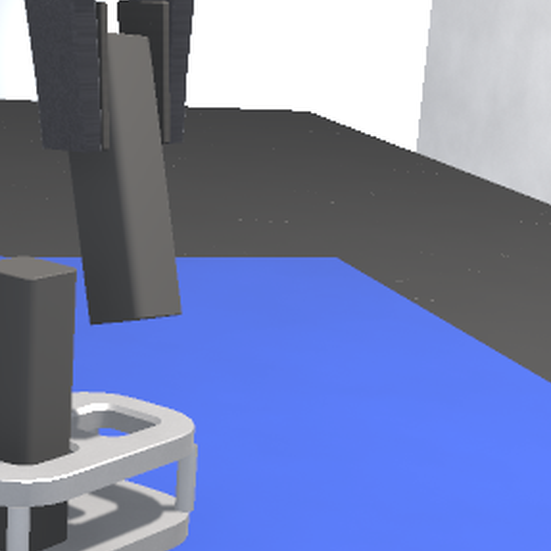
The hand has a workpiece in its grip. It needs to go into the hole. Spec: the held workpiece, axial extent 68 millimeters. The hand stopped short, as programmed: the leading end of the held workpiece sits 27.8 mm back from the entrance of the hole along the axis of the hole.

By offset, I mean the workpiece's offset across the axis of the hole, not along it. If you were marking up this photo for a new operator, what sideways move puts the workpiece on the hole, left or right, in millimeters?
Left, 5.8 mm
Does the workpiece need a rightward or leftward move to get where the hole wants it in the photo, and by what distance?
Leftward, 5.8 mm
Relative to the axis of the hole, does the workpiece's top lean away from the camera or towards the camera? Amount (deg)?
15.2 degrees away
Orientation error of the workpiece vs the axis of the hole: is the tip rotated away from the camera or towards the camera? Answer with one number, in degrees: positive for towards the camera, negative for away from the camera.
15.2
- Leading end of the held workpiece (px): (136, 319)
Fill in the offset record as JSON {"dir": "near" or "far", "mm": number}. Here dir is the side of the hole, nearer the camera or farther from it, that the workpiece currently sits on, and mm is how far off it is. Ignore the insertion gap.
{"dir": "near", "mm": 5.5}
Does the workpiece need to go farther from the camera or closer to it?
Farther from the camera, by 5.5 mm.
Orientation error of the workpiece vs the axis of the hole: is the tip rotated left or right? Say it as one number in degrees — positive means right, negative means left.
9.8
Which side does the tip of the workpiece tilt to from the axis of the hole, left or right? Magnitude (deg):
9.8 degrees right
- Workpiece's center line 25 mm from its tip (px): (123, 217)
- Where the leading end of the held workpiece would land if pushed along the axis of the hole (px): (130, 427)
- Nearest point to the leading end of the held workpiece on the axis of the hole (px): (112, 313)
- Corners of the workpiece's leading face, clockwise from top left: (84, 325), (139, 318), (187, 314), (133, 321)
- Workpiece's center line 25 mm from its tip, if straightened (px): (141, 219)
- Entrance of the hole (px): (108, 419)
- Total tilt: 18.0 degrees
